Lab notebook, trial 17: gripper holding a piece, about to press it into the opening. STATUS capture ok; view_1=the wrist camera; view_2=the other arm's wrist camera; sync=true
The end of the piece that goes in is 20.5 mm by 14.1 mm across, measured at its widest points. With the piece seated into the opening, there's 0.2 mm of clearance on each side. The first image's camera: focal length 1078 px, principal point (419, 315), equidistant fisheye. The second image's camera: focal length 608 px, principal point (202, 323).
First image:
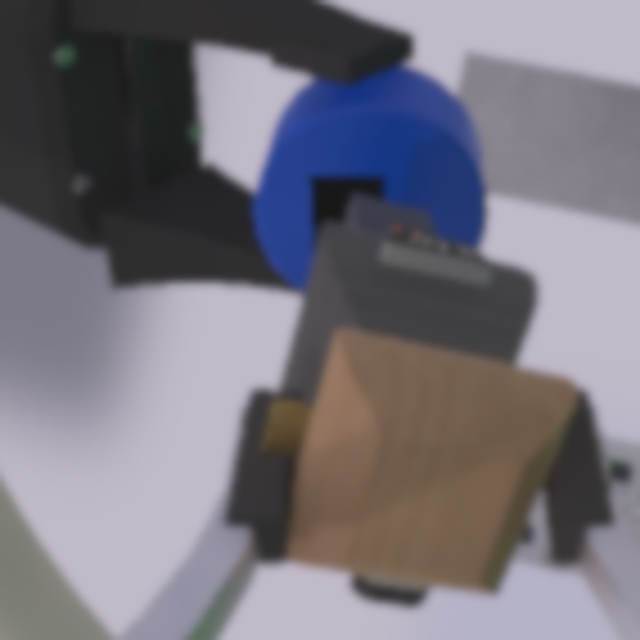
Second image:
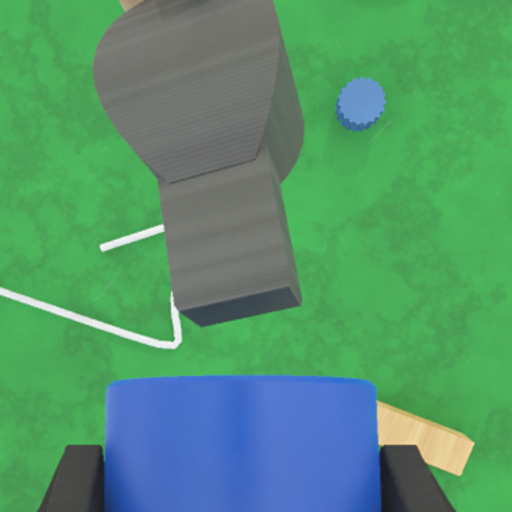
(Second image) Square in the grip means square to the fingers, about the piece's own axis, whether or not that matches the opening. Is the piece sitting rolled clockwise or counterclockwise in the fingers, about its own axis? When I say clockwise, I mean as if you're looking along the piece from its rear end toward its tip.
clockwise
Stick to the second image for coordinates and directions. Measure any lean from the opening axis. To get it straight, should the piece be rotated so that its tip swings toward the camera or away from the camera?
Away from the camera
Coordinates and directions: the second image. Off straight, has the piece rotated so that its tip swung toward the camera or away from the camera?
Toward the camera
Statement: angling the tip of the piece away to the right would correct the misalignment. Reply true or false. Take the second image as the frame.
false
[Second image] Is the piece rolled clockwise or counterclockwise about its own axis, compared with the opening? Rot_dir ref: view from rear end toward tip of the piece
clockwise
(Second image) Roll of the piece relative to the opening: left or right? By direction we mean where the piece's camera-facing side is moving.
left
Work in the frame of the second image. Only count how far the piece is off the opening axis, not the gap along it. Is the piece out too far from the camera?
Yes
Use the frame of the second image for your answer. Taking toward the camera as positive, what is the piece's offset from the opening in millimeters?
-5.5 mm
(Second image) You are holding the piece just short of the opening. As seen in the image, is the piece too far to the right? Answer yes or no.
No
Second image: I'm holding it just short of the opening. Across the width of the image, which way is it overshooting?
To the left.
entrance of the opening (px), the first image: (349, 224)
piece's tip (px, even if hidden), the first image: (375, 252)
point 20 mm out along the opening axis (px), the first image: (342, 276)
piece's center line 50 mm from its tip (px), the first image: (403, 379)
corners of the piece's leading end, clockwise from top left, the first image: (353, 194), (425, 211), (395, 307), (326, 292)
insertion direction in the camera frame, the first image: [0.00, -0.53, 0.85]
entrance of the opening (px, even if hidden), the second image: (251, 382)
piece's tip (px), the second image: (241, 308)
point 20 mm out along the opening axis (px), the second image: (249, 264)
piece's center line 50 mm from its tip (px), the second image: (203, 71)
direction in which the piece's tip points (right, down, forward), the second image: [0.14, 0.96, -0.26]
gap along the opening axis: 13.4 mm
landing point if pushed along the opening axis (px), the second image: (242, 383)
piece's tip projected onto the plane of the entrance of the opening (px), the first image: (377, 218)
